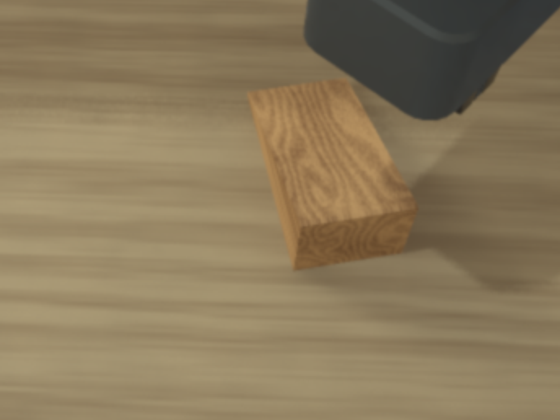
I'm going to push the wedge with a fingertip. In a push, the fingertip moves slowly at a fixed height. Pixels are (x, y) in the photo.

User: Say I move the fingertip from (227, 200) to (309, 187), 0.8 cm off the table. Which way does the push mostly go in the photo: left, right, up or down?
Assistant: right

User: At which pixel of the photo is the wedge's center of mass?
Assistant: (331, 179)

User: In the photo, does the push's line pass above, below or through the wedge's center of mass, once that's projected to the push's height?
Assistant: Through it

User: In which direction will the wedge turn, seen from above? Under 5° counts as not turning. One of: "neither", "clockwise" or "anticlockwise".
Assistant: neither
